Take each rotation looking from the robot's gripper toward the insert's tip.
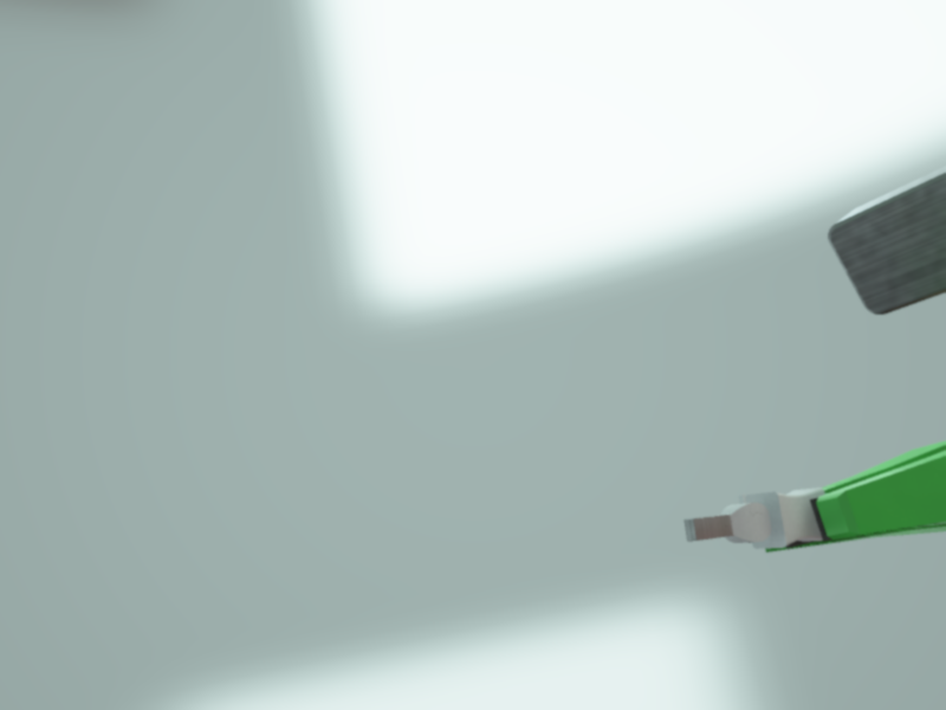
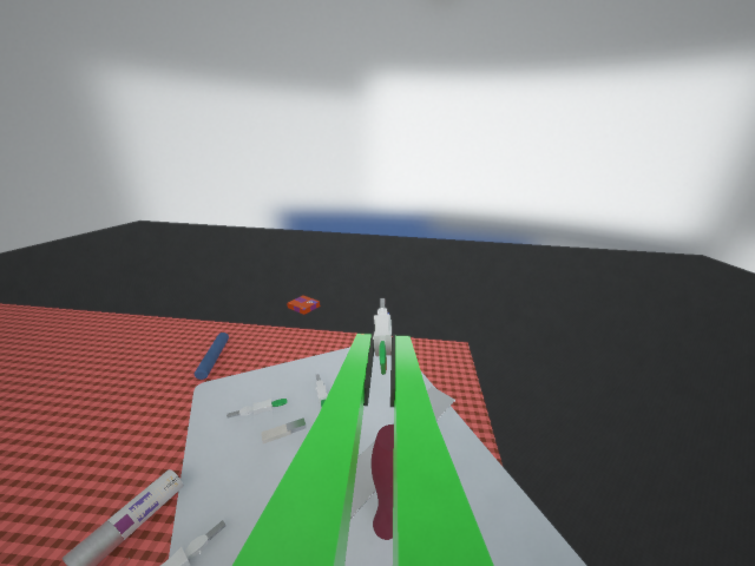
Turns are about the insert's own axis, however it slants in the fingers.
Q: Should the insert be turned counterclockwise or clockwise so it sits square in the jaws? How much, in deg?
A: Clockwise, 7.0 degrees

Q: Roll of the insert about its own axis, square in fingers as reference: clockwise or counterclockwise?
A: Counterclockwise
